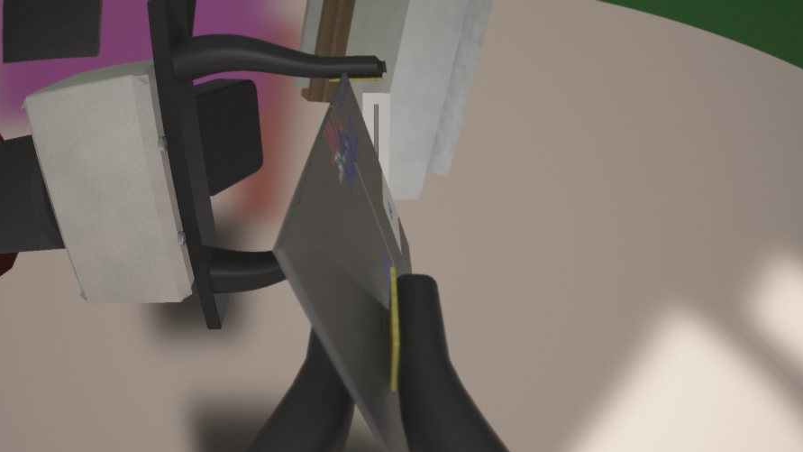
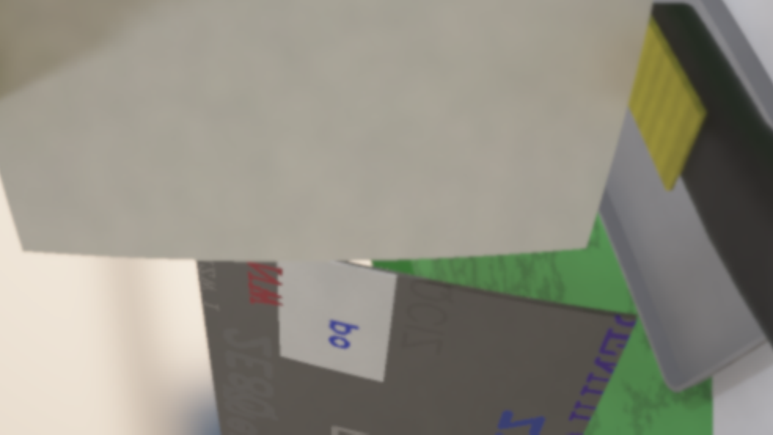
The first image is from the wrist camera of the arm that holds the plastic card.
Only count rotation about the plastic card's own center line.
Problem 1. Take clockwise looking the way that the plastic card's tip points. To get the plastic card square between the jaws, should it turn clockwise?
Yes
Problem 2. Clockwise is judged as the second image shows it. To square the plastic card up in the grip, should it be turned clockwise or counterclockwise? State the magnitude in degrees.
Counterclockwise, 19°
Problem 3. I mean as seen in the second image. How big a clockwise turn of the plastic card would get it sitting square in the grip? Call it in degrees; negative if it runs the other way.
-19
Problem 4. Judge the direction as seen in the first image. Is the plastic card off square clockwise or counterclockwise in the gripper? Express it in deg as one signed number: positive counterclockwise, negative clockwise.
19
